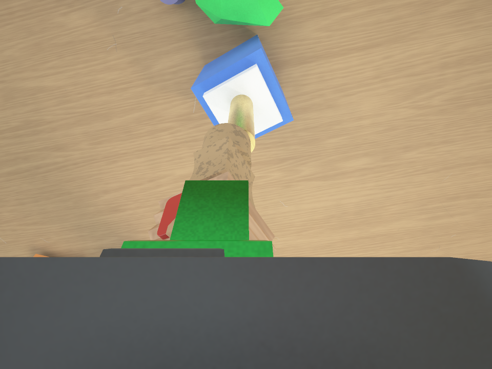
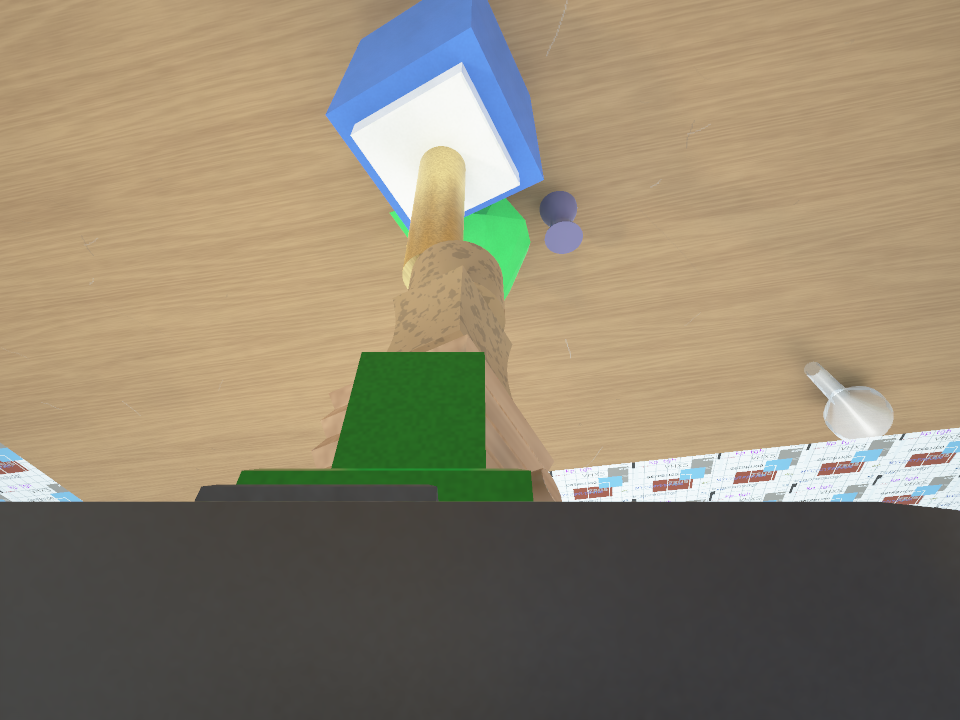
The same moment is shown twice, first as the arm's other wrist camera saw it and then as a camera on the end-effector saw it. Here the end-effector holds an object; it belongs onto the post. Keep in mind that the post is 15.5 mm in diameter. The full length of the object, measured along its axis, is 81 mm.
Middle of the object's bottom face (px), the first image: (227, 144)
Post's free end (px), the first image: (240, 143)
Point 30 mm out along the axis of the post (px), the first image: (238, 174)
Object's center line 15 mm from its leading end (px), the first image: (225, 161)
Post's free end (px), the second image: (432, 277)
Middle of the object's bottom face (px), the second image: (456, 281)
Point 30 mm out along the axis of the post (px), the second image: (424, 360)
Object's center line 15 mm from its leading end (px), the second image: (454, 314)
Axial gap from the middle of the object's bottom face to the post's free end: 1.3 mm
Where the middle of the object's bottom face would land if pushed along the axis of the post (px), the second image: (457, 278)
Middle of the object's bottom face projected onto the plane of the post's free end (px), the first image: (227, 142)

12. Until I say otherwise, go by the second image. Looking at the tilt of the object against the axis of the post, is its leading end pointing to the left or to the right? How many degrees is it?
1° right

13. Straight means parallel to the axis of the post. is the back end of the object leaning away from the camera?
no

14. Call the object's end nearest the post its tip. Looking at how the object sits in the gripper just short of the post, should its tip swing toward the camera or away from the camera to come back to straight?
Its tip should swing 6° toward the camera.
